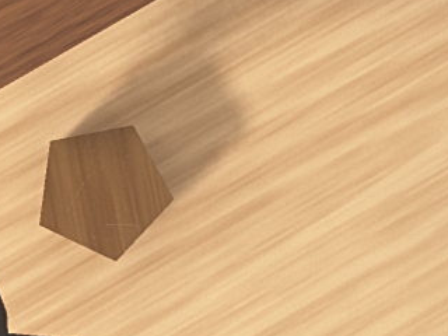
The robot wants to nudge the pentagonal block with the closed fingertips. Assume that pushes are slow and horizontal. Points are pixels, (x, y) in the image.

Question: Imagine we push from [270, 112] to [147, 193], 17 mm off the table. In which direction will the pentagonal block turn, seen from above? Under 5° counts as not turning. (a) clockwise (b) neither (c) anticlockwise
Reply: a
